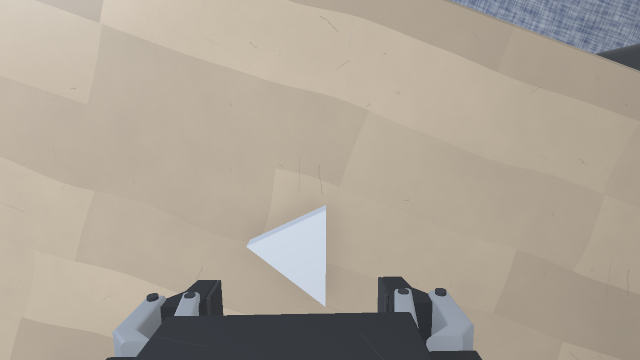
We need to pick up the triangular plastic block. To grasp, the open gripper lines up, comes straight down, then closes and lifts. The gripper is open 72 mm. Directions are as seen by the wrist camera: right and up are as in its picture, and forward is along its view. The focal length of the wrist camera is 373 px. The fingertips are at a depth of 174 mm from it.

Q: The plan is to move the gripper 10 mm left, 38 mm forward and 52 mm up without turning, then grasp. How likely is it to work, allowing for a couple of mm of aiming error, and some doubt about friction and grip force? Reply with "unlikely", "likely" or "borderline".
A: unlikely

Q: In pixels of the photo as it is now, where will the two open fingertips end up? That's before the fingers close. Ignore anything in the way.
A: (223, 189) and (350, 187)

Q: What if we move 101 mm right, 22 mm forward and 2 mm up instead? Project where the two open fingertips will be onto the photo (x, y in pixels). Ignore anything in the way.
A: (425, 285) and (563, 282)

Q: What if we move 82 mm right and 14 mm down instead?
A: (399, 333) and (554, 330)
